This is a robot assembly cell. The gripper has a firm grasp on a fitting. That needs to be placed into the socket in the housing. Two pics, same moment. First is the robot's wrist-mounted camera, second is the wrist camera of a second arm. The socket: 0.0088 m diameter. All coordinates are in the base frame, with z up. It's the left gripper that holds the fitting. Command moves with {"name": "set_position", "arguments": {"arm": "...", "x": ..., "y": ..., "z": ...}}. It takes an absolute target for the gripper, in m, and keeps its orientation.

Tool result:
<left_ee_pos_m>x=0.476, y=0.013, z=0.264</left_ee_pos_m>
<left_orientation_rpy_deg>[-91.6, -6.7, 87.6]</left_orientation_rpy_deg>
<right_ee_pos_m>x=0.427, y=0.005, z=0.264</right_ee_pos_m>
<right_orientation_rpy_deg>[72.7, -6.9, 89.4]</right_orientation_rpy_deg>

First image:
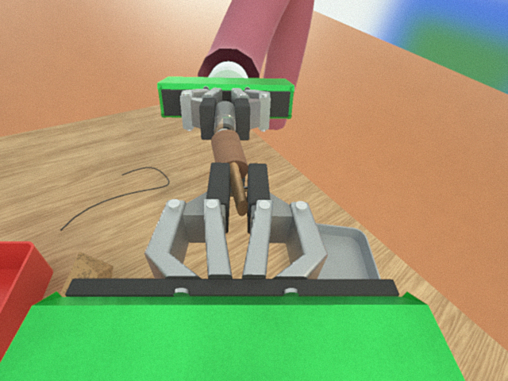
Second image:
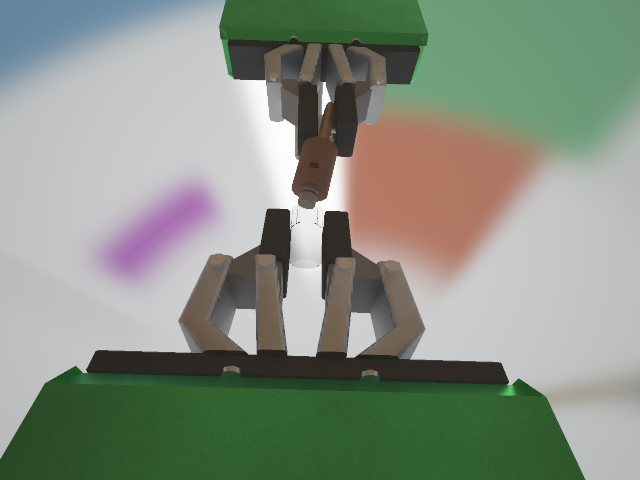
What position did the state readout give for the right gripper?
x=0.427, y=0.005, z=0.264
